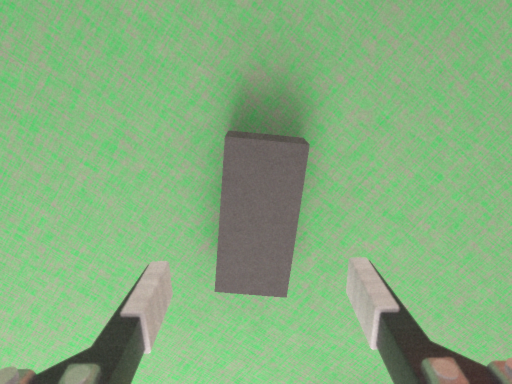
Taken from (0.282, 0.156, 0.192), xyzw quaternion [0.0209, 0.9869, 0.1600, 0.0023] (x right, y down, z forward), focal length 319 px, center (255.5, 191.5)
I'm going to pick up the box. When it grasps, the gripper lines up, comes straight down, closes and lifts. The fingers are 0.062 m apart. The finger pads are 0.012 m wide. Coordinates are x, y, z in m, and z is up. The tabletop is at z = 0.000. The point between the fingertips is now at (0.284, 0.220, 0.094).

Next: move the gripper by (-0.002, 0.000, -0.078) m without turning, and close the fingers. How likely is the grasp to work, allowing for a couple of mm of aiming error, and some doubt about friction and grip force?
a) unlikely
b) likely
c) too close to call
b
